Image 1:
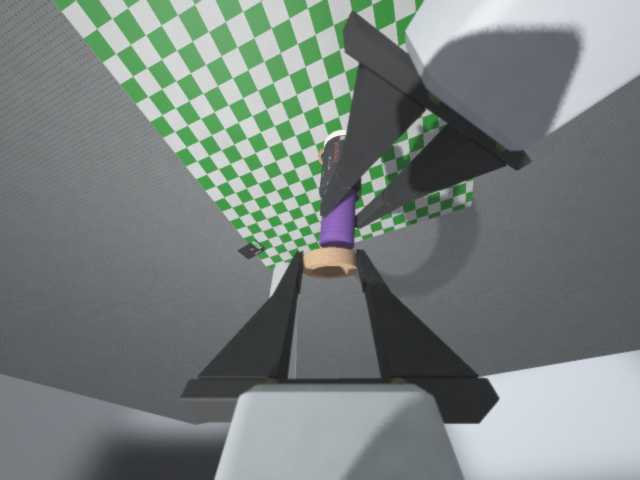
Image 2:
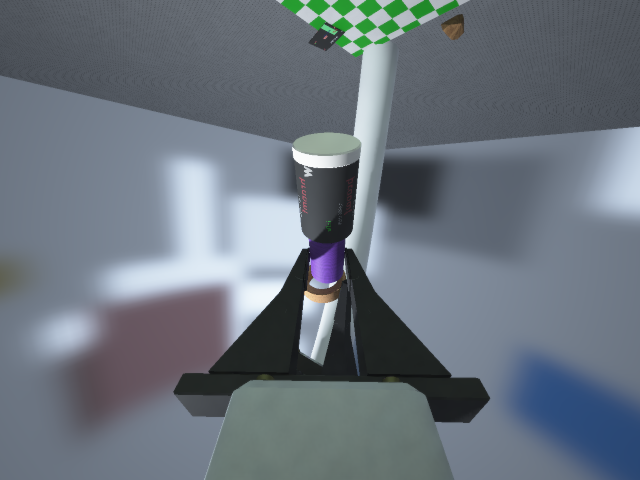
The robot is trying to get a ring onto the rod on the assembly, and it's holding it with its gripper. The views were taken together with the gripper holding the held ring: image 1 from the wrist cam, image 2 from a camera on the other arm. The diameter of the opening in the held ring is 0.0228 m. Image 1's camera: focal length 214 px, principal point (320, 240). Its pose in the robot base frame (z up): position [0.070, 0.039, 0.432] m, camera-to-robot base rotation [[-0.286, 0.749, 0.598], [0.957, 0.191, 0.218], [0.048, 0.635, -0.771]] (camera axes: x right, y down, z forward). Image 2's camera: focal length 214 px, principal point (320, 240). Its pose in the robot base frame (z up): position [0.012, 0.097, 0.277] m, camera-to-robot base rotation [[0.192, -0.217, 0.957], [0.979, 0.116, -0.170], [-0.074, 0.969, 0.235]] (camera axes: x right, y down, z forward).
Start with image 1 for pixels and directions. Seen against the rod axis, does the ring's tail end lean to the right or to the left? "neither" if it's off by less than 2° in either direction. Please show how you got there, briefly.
Leading end at (330, 257)
10 mm back along its center line: (330, 273)
If it were straight, that would be at (328, 273)
The difference has a component of 1.8 px to the right
At about 1.69 px/mm, that's 1.8 / 1.69 = 1.1 mm
Its tail end leans asin(1.1 / 10) = 6° that way, so its leading end points to the left
Answer: right
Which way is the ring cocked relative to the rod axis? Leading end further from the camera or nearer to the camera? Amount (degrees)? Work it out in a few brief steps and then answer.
If it were straight, the ring would be seen about 71° from end-on
It's seen about 70° from end-on
Its tail end leans 71 - 70 = 1° nearer to the camera, so its leading end points further from the camera
Answer: 1° further
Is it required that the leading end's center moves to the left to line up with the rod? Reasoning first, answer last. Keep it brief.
Leading end at (330, 257), rod at (336, 245)
Gap along the axis ≈ 8.5 mm
Pushed straight on, it lands at (331, 244)
Its miss has a component of 5.6 px to the left
Scale that way ≈ 1.6 px/mm
Offset = 5.6 / 1.6 = 3.5 mm
Answer: no
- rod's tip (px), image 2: (327, 270)
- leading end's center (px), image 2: (322, 276)
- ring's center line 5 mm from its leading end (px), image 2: (323, 281)
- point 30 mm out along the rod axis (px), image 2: (327, 295)
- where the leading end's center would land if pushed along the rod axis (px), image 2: (322, 268)
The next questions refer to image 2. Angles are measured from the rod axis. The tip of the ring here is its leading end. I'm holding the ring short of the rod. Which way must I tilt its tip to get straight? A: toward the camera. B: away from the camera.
A
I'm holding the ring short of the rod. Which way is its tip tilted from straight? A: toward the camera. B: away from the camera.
B
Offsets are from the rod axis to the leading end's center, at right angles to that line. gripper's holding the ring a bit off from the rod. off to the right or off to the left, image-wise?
to the left
